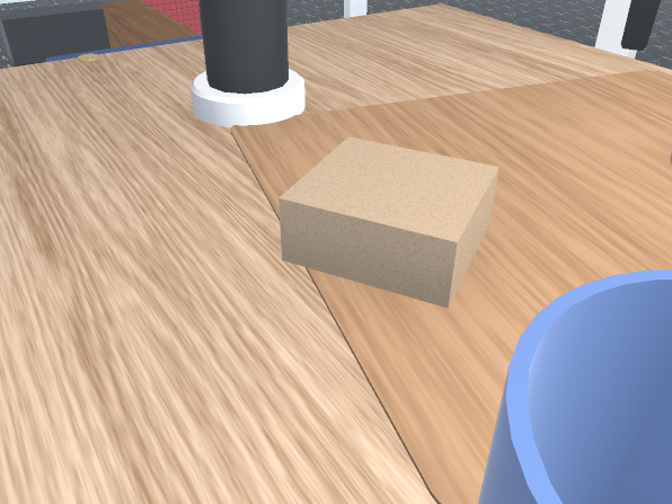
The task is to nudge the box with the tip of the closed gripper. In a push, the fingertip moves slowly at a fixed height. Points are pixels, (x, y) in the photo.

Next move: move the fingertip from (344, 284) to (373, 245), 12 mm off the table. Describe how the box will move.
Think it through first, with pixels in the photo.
In the photo, it goes mostly up.
The center of mass is at (392, 212). Projected to the push's height, it's at (391, 223).
The push's line passes through the center of mass.
Pushing up, through the center of mass, slides it with almost no turn.
Answer: It slides along with almost no turn.
